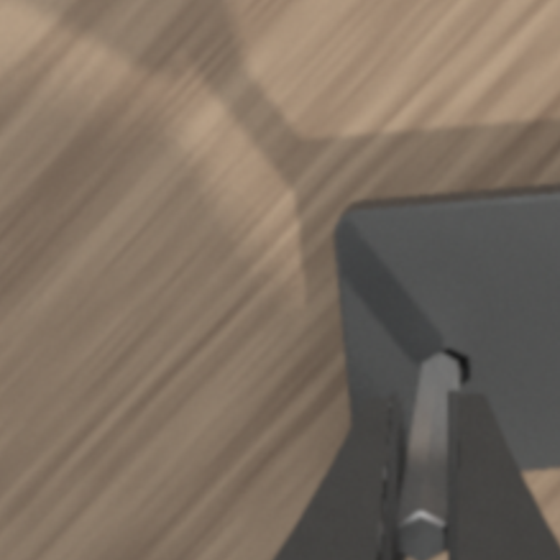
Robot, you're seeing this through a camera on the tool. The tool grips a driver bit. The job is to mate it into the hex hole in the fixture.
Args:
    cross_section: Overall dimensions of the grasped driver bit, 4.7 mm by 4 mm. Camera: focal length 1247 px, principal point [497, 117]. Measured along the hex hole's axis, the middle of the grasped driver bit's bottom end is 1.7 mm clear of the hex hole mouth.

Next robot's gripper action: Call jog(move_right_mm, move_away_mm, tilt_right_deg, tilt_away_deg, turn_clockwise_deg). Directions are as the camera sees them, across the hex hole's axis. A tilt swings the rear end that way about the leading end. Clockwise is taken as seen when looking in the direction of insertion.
jog(1.1, 0.3, 2, -1, -2)
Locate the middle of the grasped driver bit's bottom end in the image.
[440, 371]
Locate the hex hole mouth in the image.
[450, 369]
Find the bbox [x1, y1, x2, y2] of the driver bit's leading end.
[422, 352, 458, 390]
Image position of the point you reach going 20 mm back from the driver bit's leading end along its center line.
[433, 438]
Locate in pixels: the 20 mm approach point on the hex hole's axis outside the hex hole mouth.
[451, 432]
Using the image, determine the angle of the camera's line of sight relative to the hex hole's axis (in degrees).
18
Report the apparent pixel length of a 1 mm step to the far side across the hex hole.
8.5
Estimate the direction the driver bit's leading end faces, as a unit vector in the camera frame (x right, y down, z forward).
[-0.01, -0.13, 0.99]
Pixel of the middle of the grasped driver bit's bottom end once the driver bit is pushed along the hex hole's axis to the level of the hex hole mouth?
[440, 366]
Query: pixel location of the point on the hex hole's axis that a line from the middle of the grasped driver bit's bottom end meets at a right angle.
[450, 374]
